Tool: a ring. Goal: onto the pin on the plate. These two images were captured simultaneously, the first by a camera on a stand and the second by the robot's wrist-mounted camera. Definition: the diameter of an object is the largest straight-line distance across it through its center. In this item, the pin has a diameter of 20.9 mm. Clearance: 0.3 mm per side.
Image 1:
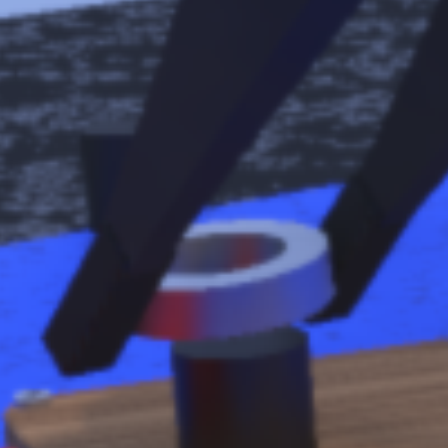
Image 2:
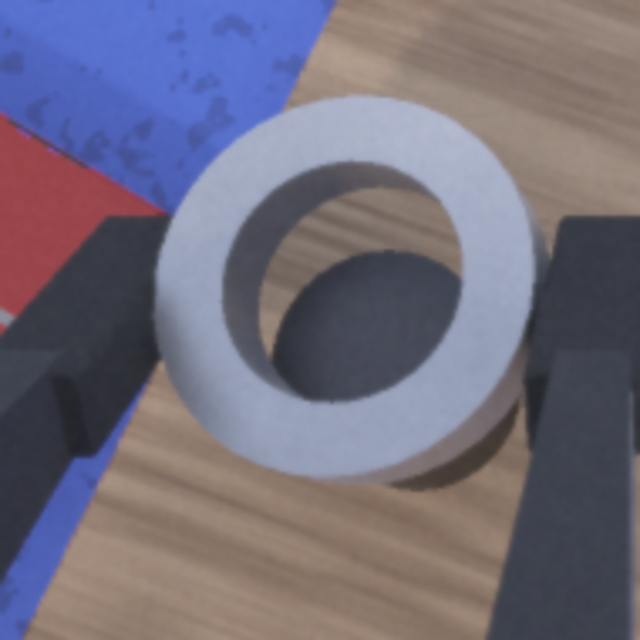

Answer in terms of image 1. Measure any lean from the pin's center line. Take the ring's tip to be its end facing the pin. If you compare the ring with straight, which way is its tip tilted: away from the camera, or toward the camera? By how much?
Away from the camera, 4 degrees
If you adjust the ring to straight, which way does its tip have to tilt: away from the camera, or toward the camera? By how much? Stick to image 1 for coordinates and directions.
Toward the camera, 4 degrees
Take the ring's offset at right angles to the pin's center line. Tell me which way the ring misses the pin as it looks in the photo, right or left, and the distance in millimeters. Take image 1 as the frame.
Left, 2.3 millimeters
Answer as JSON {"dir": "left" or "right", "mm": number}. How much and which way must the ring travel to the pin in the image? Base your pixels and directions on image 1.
{"dir": "right", "mm": 2.3}
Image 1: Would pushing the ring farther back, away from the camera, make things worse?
Yes
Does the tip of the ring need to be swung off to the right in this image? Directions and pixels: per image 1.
No.
